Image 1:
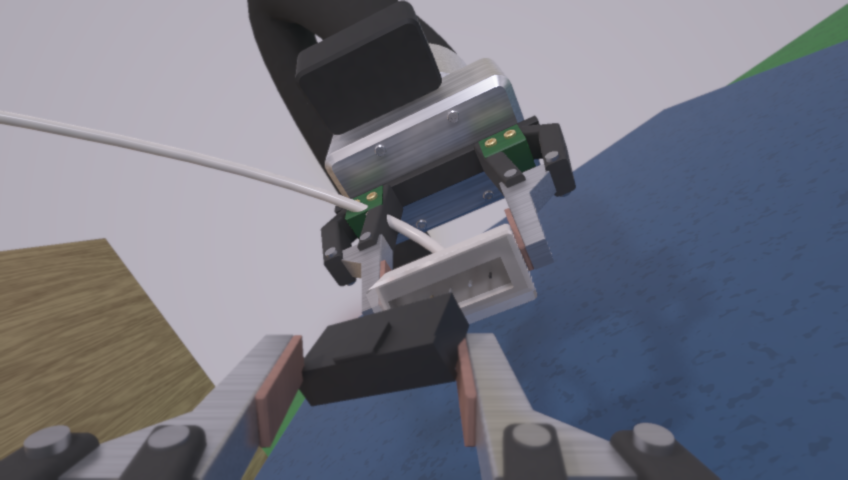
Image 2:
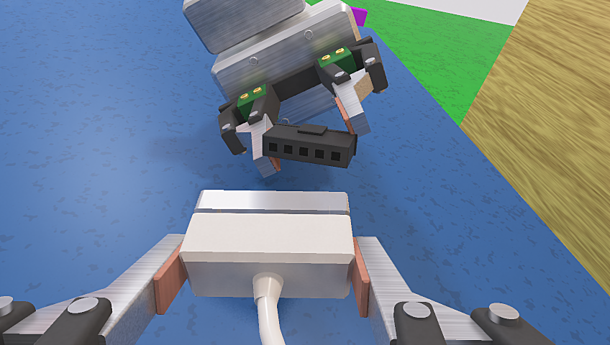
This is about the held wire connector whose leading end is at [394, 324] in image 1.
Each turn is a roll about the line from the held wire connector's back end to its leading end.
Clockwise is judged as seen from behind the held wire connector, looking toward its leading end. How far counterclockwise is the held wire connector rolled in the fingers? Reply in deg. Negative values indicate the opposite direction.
28

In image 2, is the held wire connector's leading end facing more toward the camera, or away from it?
toward

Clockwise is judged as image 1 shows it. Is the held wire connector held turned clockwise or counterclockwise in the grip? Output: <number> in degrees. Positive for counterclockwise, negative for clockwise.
28

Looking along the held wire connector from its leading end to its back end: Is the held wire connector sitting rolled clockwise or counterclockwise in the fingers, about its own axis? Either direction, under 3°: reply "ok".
clockwise
